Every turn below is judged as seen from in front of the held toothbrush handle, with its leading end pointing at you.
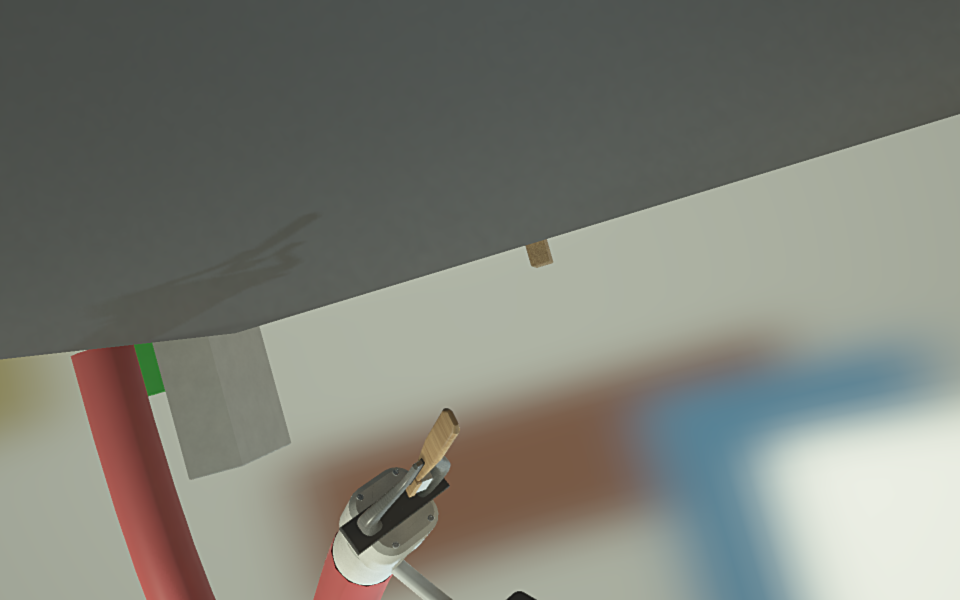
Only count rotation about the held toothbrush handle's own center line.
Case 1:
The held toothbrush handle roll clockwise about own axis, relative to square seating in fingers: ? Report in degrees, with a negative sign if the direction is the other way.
15
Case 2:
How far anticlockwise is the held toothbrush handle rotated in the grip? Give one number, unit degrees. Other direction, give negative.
-15
